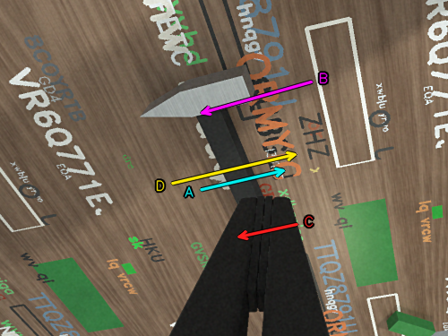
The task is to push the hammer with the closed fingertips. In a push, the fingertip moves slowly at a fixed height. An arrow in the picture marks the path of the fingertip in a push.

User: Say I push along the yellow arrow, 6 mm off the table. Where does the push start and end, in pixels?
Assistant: From (172, 183) to (294, 154)

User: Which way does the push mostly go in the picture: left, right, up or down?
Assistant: right

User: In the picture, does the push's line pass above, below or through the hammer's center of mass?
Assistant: Below it

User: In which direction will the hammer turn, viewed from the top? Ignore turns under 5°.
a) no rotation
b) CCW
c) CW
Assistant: b
